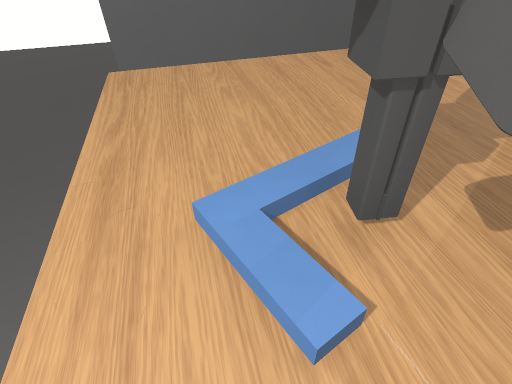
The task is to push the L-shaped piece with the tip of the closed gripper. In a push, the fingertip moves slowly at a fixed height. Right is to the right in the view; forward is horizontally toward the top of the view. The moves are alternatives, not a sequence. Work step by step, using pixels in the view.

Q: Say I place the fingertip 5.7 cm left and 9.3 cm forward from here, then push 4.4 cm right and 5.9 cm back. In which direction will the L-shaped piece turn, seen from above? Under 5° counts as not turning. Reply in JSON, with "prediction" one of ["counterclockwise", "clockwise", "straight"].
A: Center of mass: (300, 199)
Path: (272, 135) to (337, 176)
Looking along the push, its line passes 3.7 cm left of the center of mass.
Pushing on the left turns it clockwise.
Answer: {"prediction": "clockwise"}

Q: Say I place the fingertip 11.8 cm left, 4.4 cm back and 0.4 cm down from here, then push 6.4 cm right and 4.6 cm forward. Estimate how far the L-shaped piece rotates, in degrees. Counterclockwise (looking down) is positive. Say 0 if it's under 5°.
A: Center of mass: (300, 199)
Path: (163, 275) to (281, 213)
The line of the push goes through the center of mass.
That leaves almost no lever to turn it.
Answer: 0
